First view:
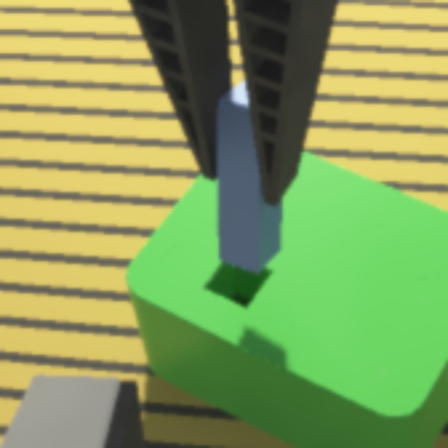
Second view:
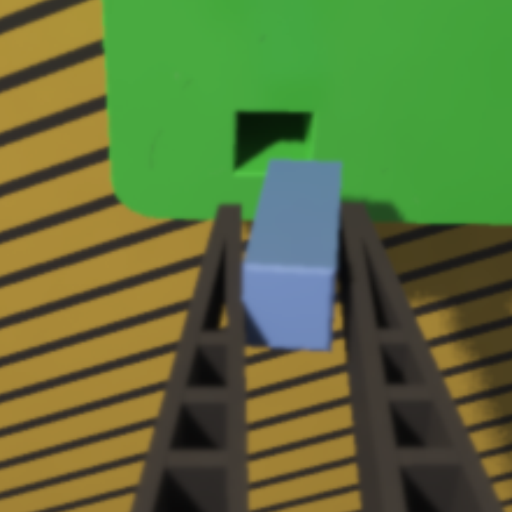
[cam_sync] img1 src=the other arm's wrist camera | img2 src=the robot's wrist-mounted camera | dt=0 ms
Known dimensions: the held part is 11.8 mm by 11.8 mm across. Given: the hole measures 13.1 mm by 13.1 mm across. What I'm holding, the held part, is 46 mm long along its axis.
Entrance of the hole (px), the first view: [238, 279]
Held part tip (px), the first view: [249, 256]
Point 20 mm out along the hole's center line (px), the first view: [232, 235]
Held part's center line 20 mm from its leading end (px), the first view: [250, 189]
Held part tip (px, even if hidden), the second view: [304, 193]
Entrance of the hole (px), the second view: [273, 144]
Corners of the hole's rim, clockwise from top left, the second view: [237, 112], [314, 114], [308, 174], [235, 173]
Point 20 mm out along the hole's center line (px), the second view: [278, 217]
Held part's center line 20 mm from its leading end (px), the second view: [298, 236]
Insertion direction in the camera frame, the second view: [-0.01, -0.65, 0.76]
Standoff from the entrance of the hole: 14 mm
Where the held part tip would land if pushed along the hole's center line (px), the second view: [300, 144]
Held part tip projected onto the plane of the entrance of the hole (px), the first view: [253, 286]
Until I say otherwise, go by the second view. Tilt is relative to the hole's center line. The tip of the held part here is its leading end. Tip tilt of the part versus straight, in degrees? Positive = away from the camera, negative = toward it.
+20°
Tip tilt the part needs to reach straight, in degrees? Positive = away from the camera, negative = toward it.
-20°
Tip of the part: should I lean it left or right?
Left.
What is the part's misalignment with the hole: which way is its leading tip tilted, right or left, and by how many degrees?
Right, 5 degrees
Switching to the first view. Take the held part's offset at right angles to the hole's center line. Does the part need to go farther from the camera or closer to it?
Farther from the camera, by 3 mm.
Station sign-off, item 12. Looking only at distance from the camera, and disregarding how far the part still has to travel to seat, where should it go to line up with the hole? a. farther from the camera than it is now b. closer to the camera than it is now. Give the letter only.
a
